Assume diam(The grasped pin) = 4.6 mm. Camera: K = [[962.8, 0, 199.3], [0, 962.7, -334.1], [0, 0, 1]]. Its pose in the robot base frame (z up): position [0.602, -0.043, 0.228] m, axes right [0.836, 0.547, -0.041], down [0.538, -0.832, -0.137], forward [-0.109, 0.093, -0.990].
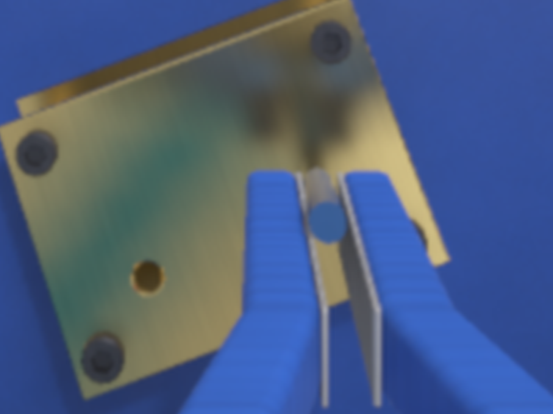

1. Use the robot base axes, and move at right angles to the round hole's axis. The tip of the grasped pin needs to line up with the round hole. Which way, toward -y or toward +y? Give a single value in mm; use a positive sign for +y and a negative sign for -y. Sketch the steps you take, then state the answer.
Move to the right ≈ -26.4 mm, along [0.85, 0.53, 0.00]
Move further from the camera ≈ 17.0 mm, along [0.53, -0.85, 0.00]
y: -26.4 × 0.53 + 17.0 × -0.85 = -28.4 mm
=> -28.4
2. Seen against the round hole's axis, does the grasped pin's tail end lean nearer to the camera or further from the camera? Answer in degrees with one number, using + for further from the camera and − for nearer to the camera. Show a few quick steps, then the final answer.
Tip at [317, 185]
30 mm back along its center line: [326, 218]
If it were straight, that would be at [337, 280]
The difference has a component of 58.5 px nearer to the camera
At about 8.56 px/mm, that's 58.5 / 8.56 = 6.8 mm
Its tail end leans asin(6.8 / 30) = 13° that way, so its tip points further from the camera
=> -13
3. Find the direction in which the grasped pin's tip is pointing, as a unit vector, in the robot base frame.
[0.16, -0.17, -0.97]
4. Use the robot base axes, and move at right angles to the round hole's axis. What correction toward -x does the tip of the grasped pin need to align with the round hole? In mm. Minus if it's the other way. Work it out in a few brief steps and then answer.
Move to the right ≈ -26.4 mm, along [0.85, 0.53, 0.00]
Move further from the camera ≈ 17.0 mm, along [0.53, -0.85, 0.00]
x: -26.4 × 0.85 + 17.0 × 0.53 = -13.4 mm
=> 13.4
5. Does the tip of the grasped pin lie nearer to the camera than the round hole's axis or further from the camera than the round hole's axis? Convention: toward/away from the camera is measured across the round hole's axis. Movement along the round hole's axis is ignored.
Nearer
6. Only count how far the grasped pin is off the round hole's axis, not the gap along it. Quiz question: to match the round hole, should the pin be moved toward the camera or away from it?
Away from it
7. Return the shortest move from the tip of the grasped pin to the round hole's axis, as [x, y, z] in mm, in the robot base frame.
[-13.5, -28.4, 0.0]
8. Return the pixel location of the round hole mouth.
[147, 278]
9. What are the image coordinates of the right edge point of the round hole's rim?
[162, 278]
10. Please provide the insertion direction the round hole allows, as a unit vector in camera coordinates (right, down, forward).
[0.04, 0.14, 0.99]
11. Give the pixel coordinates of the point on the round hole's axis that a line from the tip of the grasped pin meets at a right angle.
[144, 295]
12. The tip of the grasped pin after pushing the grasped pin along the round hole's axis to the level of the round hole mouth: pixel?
[315, 171]
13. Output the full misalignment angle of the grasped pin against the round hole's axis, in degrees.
13
